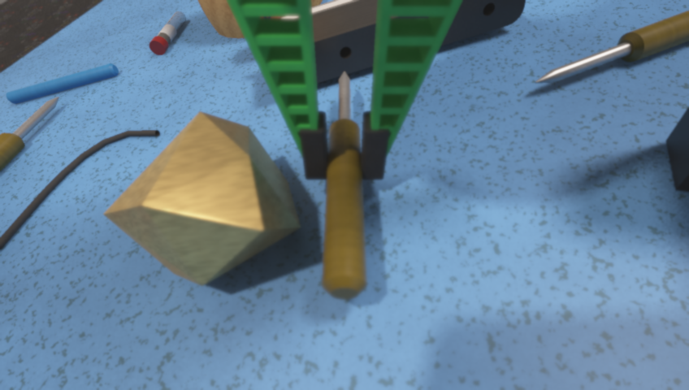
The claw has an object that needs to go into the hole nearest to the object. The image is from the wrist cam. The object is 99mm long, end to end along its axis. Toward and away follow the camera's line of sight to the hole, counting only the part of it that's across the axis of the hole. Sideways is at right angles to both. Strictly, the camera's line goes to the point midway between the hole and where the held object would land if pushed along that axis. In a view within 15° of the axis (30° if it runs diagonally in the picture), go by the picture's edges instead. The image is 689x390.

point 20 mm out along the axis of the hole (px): (355, 74)
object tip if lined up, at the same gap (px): (351, 65)
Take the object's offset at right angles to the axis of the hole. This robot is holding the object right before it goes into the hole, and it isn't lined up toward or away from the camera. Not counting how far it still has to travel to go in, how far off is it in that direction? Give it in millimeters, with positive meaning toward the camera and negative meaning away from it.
-1.3 mm
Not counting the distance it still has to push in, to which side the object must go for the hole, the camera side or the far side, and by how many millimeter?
To the camera side, 1.3 mm.
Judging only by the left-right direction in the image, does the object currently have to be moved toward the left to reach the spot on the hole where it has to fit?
No
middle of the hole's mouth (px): (345, 52)
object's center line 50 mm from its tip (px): (344, 152)
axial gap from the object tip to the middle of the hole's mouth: 1.20 cm
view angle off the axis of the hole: 27.2°
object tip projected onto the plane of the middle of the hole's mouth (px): (339, 59)
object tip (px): (344, 72)
